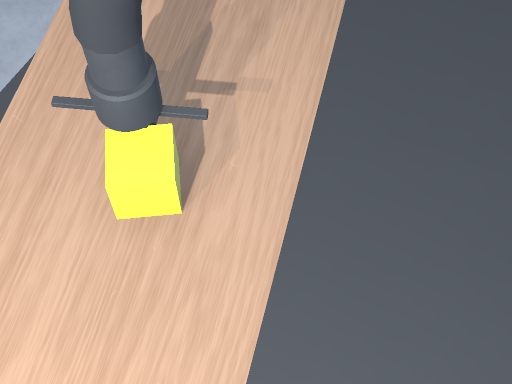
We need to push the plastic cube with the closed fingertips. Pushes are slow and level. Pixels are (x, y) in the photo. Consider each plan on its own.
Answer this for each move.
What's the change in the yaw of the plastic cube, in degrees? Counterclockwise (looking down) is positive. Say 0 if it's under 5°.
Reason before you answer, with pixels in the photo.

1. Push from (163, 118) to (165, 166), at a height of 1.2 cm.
Center of mass: (144, 172)
Looking along the push, its line passes 1.7 cm left of the center of mass.
Pushing on the left turns it clockwise.
Answer: -12

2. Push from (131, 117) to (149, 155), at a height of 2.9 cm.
Center of mass: (144, 172)
Looking along the push, its line passes 1.0 cm left of the center of mass.
Pushing on the left turns it clockwise.
Answer: -12

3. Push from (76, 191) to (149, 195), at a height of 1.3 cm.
Center of mass: (144, 172)
Looking along the push, its line passes 1.4 cm right of the center of mass.
Pushing on the right turns it counterclockwise.
Answer: 34
